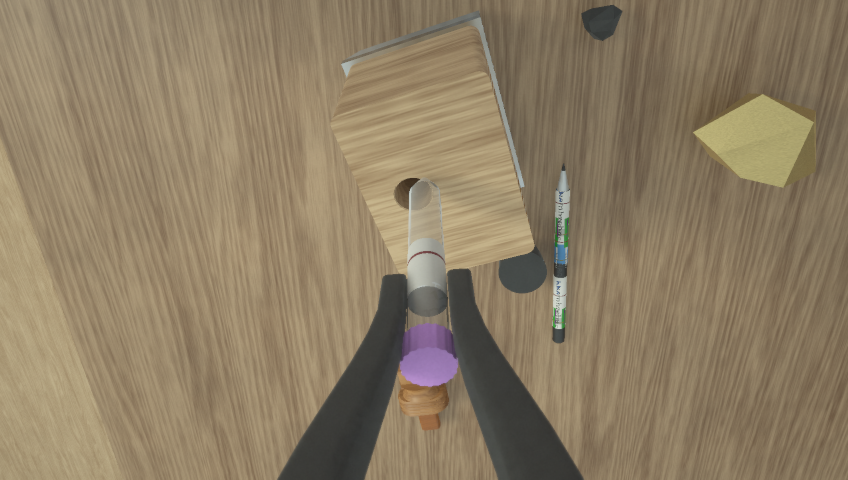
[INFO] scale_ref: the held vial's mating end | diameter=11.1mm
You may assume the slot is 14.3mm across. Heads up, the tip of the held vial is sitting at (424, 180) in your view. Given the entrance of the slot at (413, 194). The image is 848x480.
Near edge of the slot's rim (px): (414, 178)
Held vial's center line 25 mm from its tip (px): (425, 217)
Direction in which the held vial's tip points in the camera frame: [-0.01, -0.58, 0.81]
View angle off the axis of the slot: 32 deg
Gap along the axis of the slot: 0.9 mm
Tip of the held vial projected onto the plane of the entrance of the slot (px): (424, 179)
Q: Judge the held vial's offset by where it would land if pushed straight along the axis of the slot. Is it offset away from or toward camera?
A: Toward
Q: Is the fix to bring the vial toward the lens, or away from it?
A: Away from the lens, 6.9 mm.
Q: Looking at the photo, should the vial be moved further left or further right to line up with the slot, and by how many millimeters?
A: Further left, 3.8 mm
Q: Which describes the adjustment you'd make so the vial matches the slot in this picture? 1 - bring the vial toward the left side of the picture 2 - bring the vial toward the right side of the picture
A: 1
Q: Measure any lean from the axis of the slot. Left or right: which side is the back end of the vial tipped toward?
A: Right
